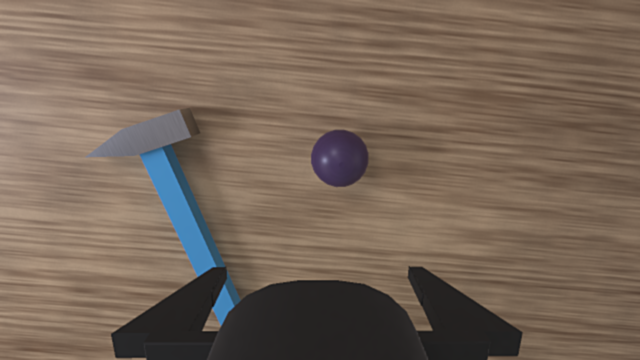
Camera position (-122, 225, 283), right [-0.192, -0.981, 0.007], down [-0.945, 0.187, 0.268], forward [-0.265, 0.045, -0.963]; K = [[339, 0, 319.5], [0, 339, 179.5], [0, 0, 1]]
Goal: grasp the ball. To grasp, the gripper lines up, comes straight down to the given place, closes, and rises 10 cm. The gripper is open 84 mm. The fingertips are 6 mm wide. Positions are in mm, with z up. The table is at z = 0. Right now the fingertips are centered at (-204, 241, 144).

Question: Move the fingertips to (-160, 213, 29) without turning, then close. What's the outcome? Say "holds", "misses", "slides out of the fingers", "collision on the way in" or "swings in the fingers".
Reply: slides out of the fingers
